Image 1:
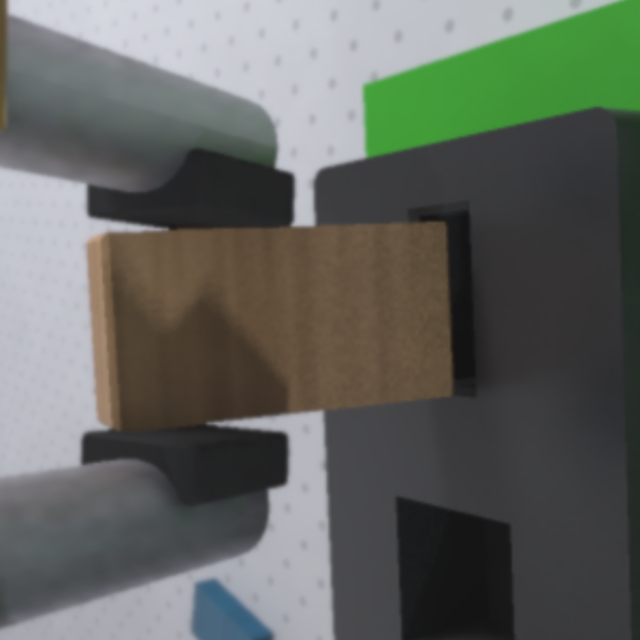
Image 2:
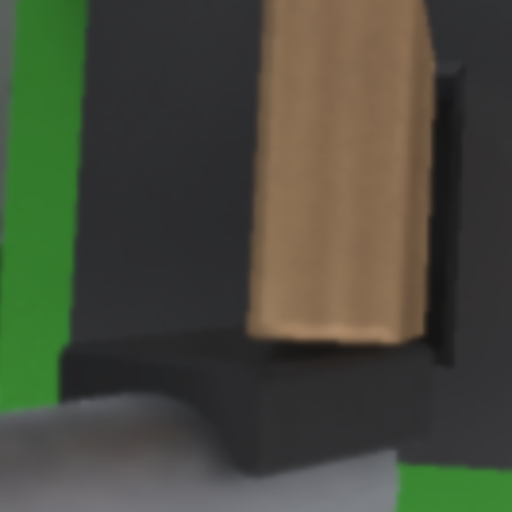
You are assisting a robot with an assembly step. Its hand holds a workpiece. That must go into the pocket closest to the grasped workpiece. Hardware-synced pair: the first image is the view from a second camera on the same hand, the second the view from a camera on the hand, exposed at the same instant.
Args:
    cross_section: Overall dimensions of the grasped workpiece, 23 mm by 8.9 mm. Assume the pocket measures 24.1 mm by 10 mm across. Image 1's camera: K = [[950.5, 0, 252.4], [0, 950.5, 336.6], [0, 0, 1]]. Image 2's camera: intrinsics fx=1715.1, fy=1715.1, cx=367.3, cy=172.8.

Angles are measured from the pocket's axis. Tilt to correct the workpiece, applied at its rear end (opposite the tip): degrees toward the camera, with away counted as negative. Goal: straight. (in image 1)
9°
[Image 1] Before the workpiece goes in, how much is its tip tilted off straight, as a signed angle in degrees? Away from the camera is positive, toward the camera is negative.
-9°
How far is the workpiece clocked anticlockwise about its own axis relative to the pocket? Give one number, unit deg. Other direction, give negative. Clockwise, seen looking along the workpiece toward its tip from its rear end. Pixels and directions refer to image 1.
0
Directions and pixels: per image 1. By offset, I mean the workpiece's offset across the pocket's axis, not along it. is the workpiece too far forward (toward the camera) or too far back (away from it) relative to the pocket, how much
too far forward, 0.7 mm
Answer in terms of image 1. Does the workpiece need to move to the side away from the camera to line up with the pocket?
Yes
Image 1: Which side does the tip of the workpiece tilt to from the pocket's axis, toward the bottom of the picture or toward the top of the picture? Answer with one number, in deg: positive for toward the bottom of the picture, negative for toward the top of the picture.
0
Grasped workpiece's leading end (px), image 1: [435, 308]
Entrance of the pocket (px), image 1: [440, 300]
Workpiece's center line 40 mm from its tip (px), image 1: [153, 328]
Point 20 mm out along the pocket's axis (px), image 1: [324, 308]
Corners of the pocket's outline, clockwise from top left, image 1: [413, 216], [463, 209], [470, 389], [420, 384]
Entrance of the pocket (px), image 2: [390, 211]
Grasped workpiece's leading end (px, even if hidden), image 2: [377, 196]
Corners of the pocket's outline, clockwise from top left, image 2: [340, 72], [452, 74], [441, 353], [328, 347]
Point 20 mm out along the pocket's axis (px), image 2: [334, 195]
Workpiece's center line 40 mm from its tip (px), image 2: [340, 153]
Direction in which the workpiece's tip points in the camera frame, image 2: [0.06, 0.08, 0.99]
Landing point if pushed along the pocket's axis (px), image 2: [381, 198]
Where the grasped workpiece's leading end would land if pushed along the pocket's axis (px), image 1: [445, 308]
